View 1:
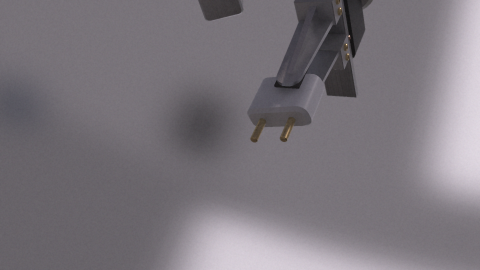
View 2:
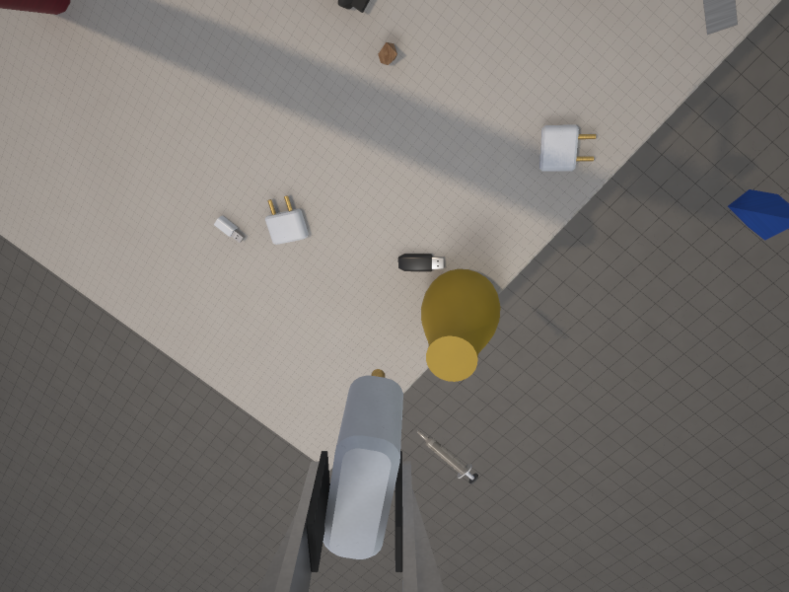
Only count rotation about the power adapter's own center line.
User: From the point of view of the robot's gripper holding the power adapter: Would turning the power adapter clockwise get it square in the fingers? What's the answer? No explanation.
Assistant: no
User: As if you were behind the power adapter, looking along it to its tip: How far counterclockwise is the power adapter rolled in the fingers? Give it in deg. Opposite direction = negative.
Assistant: -10
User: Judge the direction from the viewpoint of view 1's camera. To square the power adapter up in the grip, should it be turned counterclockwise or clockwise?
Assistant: clockwise
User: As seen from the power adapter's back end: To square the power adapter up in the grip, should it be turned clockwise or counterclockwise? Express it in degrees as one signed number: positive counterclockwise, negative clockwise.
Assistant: 10
